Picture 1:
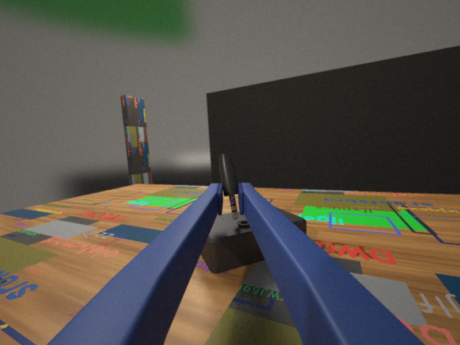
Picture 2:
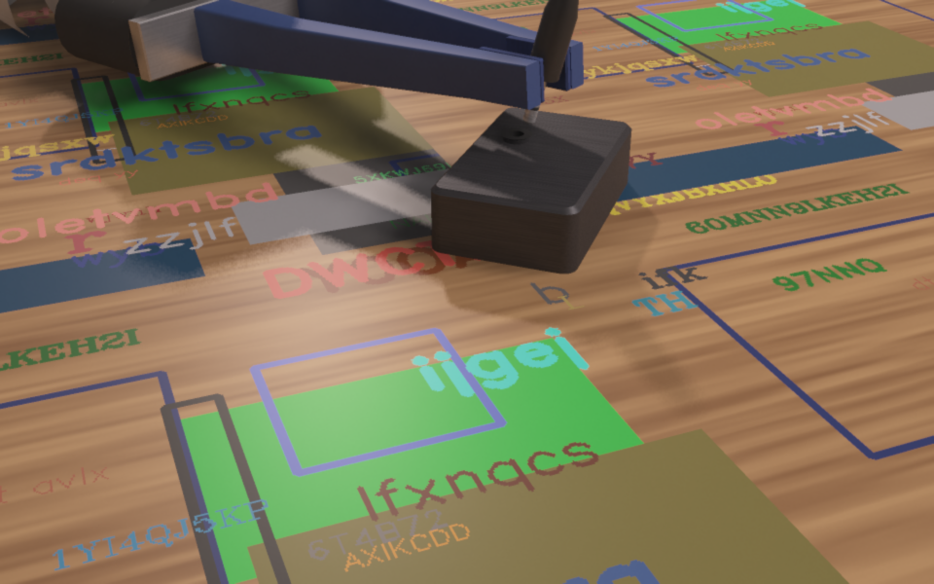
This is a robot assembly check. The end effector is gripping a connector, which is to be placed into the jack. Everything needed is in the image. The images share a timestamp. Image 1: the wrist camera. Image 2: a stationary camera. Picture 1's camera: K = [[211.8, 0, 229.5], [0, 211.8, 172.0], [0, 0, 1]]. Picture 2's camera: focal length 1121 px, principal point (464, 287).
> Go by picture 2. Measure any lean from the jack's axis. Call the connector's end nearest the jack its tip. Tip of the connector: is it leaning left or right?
Left.

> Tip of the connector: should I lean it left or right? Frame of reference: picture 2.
Right.

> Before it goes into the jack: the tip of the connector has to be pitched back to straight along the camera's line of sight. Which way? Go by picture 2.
Toward the lens

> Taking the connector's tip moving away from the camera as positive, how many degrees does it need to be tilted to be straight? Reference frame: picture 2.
-2°

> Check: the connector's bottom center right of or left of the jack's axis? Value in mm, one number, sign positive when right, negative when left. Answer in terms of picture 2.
3.2

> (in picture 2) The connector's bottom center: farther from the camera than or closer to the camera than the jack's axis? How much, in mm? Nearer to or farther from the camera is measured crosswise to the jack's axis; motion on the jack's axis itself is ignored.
Farther, 3.3 mm

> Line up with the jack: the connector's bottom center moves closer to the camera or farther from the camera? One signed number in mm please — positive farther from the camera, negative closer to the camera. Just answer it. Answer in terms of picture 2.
-3.3

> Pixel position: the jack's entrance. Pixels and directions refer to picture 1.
(243, 222)

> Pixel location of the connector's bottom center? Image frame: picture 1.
(235, 218)

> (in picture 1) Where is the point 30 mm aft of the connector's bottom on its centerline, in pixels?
(226, 168)

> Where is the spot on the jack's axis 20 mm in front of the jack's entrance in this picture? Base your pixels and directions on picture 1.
(242, 188)

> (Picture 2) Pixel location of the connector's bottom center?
(528, 121)

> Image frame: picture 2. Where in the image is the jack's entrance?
(516, 133)

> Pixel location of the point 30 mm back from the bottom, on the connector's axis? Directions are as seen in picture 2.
(559, 18)

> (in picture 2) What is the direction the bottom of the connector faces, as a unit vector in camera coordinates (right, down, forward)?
[-0.24, 0.82, 0.53]

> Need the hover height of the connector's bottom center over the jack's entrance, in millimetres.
2.3 mm

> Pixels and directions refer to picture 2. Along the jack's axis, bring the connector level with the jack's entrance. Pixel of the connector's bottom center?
(528, 129)

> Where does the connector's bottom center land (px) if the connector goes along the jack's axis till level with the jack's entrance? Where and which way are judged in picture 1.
(236, 222)

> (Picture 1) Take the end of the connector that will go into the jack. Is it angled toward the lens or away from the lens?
Toward the lens

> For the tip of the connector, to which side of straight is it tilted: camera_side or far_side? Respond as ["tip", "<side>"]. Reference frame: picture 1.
["tip", "camera_side"]

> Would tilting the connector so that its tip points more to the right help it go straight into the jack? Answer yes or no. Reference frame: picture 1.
no

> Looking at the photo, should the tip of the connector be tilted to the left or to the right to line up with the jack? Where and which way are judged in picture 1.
To the left.

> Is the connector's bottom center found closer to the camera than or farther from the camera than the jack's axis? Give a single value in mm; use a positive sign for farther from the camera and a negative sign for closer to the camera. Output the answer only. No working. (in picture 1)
0.2
